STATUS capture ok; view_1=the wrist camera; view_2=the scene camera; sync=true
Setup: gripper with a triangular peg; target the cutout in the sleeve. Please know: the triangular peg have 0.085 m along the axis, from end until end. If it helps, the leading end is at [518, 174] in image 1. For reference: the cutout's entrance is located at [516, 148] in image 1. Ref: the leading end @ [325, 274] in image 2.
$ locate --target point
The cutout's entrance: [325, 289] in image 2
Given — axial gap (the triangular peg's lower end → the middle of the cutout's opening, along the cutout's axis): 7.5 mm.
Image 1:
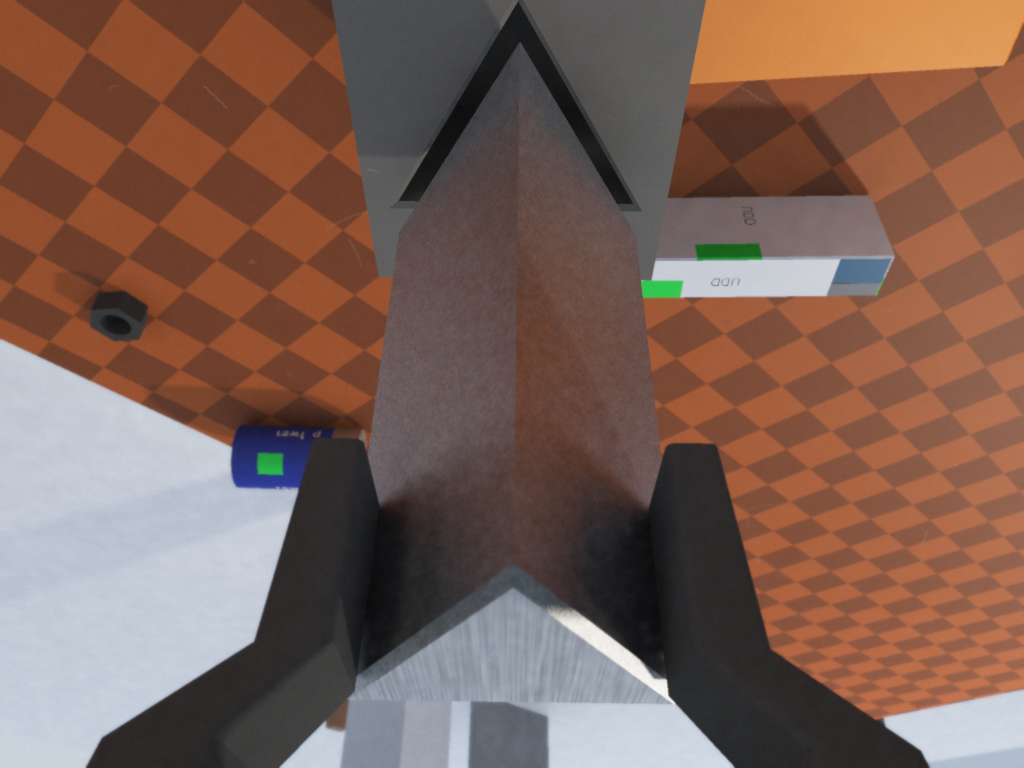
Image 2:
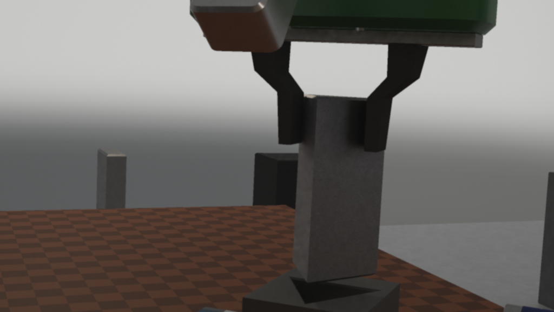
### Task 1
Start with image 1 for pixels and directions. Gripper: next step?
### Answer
It's lined up and straight, so push it straight in.
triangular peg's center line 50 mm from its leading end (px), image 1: [515, 411]
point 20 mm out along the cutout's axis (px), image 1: [515, 222]
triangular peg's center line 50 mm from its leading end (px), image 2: [331, 170]
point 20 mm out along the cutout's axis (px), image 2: [327, 248]
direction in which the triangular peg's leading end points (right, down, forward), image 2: [-0.05, 0.99, 0.09]
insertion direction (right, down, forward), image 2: [-0.05, 0.99, 0.11]
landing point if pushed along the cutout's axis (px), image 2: [324, 289]
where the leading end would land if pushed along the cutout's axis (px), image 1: [518, 148]
